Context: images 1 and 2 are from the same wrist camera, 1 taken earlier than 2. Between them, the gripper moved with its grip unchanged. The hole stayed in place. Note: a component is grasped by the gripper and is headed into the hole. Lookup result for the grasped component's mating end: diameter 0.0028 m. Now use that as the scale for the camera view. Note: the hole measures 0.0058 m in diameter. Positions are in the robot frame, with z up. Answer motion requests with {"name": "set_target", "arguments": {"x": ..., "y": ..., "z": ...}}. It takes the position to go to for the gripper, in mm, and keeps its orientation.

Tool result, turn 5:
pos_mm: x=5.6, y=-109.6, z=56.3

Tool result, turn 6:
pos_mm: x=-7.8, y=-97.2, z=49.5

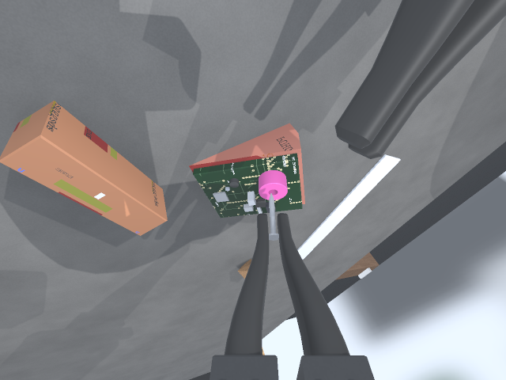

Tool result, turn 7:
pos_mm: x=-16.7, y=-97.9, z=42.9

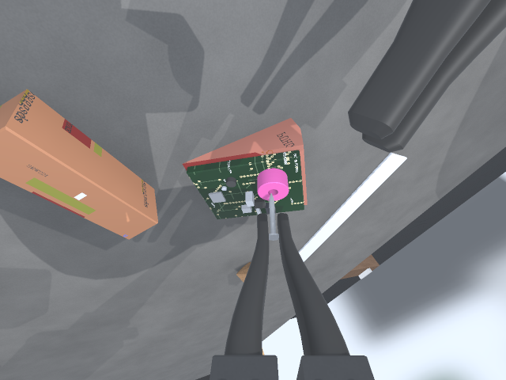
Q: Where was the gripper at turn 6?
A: x=-7.8, y=-97.2, z=49.5
